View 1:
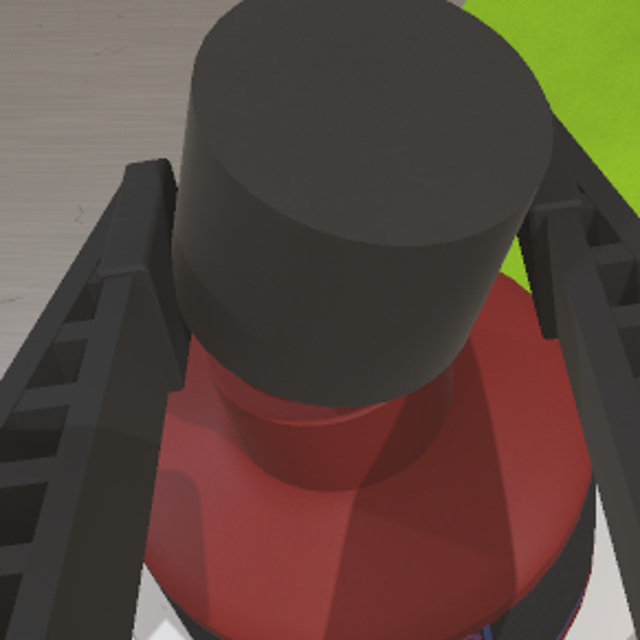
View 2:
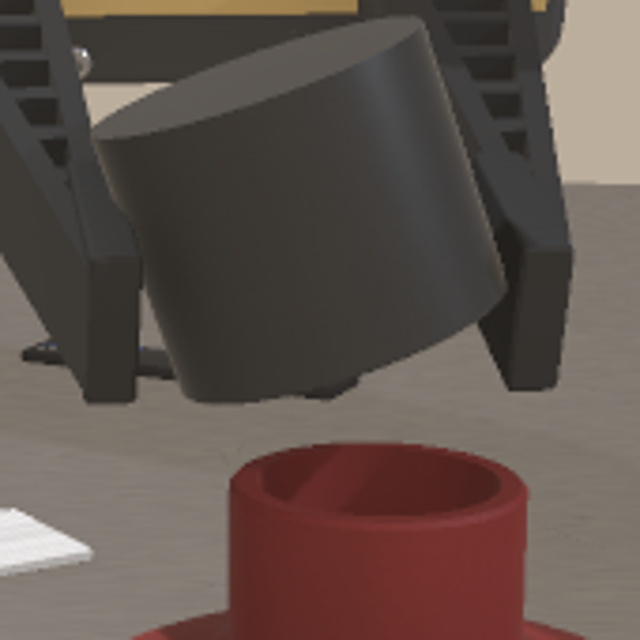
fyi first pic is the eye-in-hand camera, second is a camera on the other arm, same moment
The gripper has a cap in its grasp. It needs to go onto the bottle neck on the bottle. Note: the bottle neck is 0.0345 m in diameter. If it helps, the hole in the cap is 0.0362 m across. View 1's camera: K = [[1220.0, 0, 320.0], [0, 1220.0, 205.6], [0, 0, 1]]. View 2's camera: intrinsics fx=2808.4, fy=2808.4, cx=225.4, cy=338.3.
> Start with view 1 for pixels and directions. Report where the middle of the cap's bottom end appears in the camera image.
[325, 272]
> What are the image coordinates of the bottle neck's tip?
[318, 316]
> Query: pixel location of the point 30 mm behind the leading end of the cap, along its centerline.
[371, 111]
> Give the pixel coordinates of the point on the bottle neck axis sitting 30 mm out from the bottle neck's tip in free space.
[277, 172]
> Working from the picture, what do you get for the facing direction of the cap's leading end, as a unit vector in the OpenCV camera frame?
[-0.17, 0.62, 0.76]
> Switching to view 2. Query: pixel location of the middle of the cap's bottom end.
[343, 337]
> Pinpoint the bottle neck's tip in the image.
[378, 480]
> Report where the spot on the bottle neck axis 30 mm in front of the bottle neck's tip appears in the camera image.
[384, 224]
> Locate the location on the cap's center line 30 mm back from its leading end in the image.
[261, 92]
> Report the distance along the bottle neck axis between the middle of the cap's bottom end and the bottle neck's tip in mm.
16 mm
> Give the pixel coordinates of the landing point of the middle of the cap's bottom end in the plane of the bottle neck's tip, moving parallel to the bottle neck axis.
[341, 469]
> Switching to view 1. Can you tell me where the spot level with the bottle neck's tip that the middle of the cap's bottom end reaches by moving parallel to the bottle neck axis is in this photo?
[344, 342]
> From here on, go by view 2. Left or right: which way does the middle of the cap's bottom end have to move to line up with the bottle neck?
Right
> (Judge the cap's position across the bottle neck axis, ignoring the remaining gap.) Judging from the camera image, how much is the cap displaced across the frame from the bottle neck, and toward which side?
4 mm toward the left
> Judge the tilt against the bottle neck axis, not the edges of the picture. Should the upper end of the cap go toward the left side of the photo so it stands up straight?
No
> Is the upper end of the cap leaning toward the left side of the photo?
Yes
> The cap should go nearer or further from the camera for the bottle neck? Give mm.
Nearer, 4 mm.
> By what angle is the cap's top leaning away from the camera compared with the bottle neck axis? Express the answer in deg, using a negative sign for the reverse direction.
-1.1
